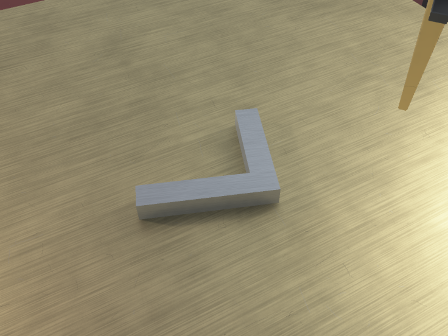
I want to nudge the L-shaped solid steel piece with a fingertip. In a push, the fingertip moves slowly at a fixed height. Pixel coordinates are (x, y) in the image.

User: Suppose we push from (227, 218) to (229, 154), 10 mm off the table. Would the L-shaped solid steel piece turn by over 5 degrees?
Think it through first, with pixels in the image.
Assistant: In the image, it goes mostly up.
The center of mass is at (228, 172).
The push's line passes through the center of mass.
Pushing up, through the center of mass, slides it with almost no turn.
Answer: No
